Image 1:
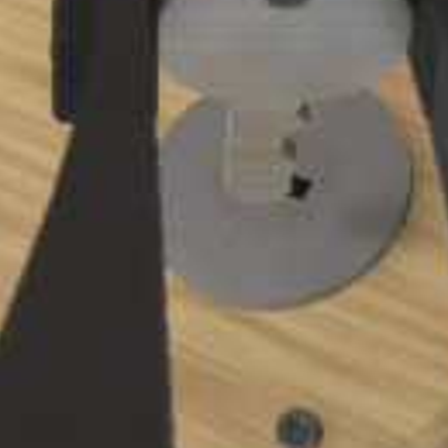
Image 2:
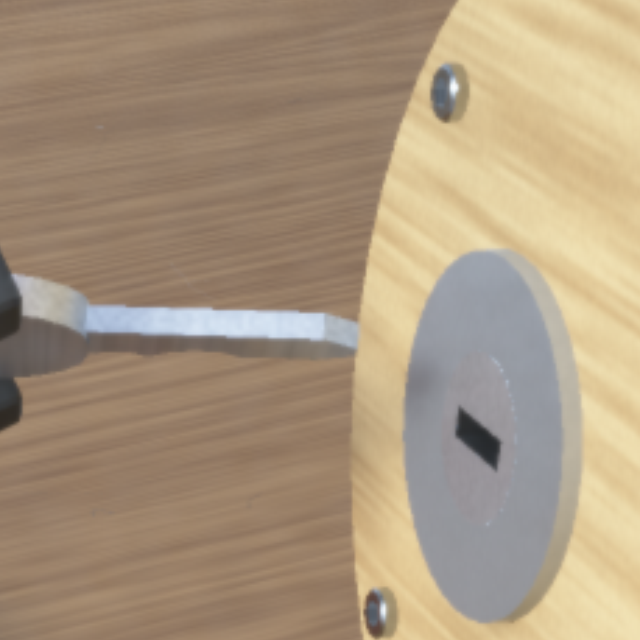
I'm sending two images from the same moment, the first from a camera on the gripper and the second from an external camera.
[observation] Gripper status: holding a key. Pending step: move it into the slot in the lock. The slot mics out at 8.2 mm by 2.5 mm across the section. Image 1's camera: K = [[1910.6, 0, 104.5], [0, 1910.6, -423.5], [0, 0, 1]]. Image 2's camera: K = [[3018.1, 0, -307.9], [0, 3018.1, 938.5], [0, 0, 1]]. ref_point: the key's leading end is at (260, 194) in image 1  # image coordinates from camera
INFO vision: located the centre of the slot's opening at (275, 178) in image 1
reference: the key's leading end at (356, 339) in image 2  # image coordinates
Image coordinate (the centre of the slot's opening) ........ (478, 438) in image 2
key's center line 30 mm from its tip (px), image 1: (280, 37)
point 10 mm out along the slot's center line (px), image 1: (254, 121)
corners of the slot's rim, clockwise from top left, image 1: (248, 156), (313, 181), (302, 200), (237, 175)
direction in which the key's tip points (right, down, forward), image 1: [0.00, 0.70, 0.71]
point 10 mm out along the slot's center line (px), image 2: (360, 445)
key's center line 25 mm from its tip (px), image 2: (41, 329)
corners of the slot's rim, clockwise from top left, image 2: (459, 405), (501, 441), (497, 472), (455, 435)
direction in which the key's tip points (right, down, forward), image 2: [0.99, 0.06, -0.11]
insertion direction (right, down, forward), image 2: [0.98, -0.09, 0.17]
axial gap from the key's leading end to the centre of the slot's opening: 9 mm
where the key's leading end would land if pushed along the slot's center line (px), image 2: (466, 333)
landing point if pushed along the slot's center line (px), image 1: (280, 247)
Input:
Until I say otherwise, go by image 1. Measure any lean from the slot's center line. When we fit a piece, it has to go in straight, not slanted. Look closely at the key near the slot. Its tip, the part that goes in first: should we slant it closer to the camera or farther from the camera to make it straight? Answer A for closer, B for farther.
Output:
A
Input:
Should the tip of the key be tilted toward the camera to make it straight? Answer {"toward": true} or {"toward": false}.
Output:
{"toward": true}
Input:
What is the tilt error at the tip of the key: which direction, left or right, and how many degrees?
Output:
Left, 13°
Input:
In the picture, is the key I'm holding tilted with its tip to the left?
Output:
Yes
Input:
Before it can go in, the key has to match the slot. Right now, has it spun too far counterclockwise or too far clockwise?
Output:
counterclockwise
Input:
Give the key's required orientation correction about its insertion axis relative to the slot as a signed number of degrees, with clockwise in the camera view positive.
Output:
33°
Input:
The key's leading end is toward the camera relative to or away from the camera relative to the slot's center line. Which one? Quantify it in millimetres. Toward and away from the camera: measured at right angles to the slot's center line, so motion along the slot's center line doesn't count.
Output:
toward, 8 mm
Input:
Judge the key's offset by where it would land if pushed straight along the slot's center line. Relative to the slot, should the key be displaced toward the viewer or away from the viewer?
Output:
Away from the viewer
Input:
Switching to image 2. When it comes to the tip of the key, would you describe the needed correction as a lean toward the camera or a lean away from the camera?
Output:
Away
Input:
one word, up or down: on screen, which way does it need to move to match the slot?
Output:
down
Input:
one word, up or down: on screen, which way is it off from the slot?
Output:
up
